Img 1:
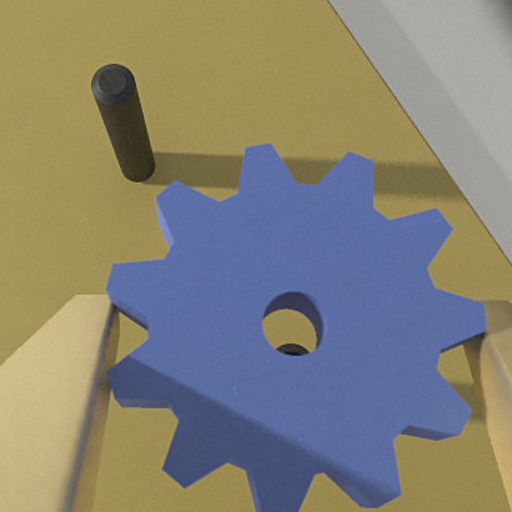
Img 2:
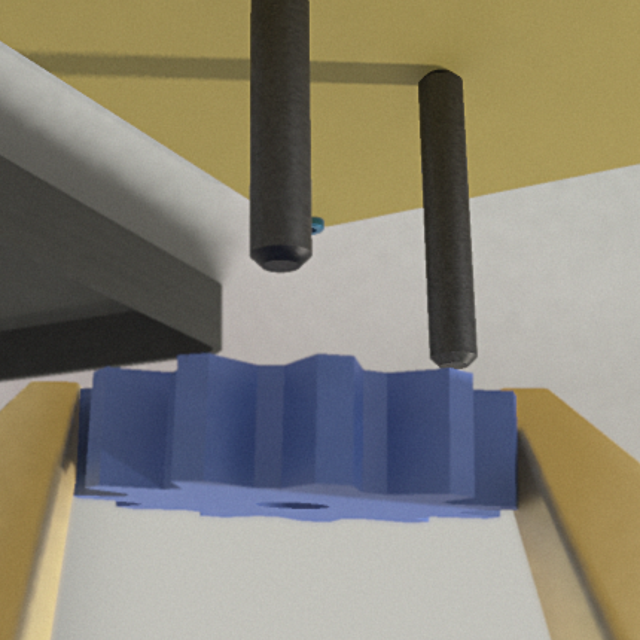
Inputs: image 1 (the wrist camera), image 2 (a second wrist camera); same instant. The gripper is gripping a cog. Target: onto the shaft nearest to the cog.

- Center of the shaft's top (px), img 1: (291, 366)

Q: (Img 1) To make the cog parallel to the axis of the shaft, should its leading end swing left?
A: No
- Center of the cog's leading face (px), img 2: (295, 397)
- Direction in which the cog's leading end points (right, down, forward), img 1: [-0.03, 0.27, 0.96]

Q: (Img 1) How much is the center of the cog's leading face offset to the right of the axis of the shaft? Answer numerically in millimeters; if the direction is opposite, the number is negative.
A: -1.6

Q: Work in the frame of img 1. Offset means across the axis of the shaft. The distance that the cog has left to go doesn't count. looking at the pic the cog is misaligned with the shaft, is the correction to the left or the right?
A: to the right
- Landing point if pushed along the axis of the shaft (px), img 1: (280, 349)
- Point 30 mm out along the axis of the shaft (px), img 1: (308, 344)
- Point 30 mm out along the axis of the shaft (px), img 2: (281, 533)
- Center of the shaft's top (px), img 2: (280, 266)
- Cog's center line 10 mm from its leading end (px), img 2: (292, 487)
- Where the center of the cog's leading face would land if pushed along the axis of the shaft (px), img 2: (294, 273)
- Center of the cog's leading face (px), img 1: (286, 338)

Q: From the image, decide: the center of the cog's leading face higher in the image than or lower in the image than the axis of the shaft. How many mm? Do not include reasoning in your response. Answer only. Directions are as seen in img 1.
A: Higher, 2.5 mm

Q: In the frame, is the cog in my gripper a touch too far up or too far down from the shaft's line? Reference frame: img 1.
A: up
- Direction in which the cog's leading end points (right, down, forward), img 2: [0.04, -0.97, 0.25]

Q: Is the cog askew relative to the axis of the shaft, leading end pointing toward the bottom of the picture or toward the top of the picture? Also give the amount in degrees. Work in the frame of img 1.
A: Down, 3°

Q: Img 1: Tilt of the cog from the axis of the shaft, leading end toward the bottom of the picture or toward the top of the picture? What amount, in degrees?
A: Down, 3°
